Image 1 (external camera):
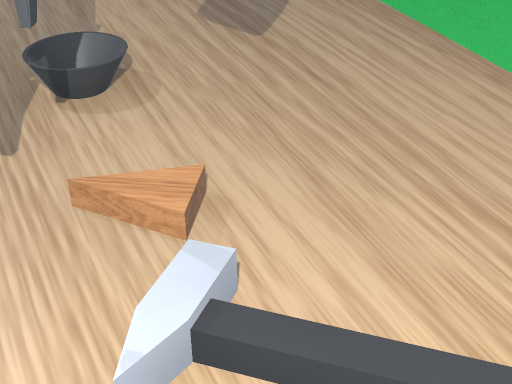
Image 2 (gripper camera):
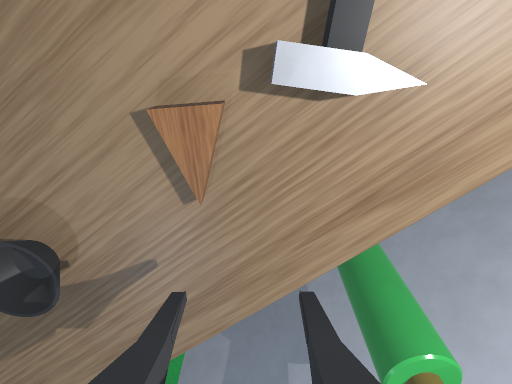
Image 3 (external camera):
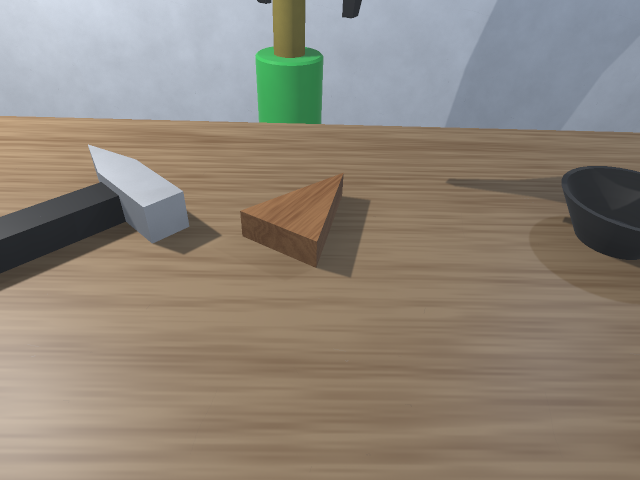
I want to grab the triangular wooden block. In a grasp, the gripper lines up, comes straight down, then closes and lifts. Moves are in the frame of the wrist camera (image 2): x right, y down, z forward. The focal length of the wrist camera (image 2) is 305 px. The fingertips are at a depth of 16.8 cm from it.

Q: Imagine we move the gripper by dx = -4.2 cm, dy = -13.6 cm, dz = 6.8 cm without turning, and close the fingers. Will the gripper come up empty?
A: Yes.

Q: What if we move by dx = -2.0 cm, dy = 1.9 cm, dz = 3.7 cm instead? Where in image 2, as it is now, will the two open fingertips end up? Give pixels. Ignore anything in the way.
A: (169, 305) and (261, 305)

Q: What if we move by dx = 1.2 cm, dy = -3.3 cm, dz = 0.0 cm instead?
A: (209, 235) and (321, 234)

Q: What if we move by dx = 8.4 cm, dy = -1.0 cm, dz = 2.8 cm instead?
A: (327, 264) and (424, 264)
